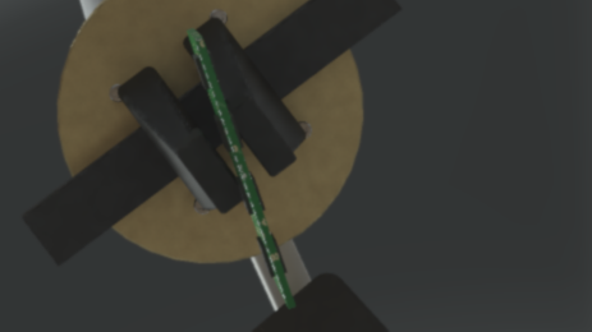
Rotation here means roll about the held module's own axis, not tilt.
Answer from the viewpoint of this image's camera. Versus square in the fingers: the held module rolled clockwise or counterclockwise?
Clockwise
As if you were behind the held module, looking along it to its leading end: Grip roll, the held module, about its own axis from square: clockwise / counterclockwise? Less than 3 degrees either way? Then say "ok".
Counterclockwise
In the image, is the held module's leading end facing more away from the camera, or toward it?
Toward
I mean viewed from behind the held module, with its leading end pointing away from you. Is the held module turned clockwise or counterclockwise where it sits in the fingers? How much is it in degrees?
17.8 degrees counterclockwise
